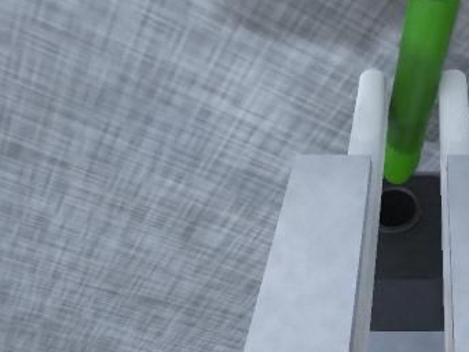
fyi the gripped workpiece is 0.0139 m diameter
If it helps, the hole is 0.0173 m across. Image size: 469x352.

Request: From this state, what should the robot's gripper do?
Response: Swing the gripped workpiece's back end 10° left and 5° farther from the camera, pivoting on its tip. Shift the gripped workpiece 0.2 cm left. Then guide it straight in.
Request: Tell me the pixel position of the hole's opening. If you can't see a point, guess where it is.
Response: (393, 206)
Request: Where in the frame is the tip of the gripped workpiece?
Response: (396, 173)
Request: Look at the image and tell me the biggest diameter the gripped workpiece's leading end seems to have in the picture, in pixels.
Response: 26
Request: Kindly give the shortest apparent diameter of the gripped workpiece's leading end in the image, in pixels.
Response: 21
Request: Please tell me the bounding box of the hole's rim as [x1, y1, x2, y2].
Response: [370, 188, 415, 225]
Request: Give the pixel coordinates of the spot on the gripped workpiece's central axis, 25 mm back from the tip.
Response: (406, 126)
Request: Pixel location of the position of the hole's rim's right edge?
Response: (415, 204)
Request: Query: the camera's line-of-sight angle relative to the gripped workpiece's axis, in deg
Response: 38
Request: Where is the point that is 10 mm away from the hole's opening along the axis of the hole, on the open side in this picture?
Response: (392, 188)
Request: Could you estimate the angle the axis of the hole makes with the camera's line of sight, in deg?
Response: 38
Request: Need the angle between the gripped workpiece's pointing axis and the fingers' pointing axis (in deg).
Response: 90
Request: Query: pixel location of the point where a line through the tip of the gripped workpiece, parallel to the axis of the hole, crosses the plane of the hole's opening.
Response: (398, 205)
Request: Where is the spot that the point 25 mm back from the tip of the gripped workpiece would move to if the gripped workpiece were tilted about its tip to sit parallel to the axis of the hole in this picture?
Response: (393, 122)
